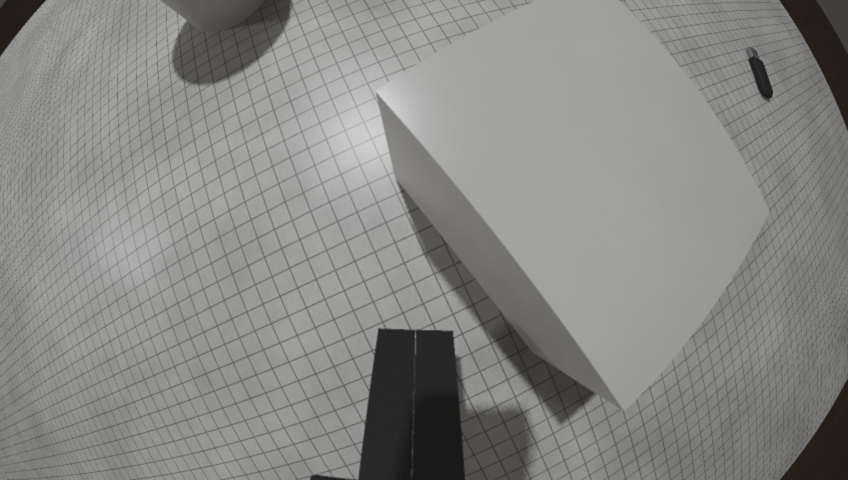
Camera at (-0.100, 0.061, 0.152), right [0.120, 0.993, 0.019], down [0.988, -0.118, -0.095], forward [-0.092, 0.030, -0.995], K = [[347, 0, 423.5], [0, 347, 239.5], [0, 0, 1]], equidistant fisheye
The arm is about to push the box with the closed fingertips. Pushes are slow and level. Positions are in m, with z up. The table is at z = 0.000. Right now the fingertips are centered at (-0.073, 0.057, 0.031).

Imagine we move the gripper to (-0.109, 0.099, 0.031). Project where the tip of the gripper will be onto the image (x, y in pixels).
(521, 233)

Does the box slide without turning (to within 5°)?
Yes.
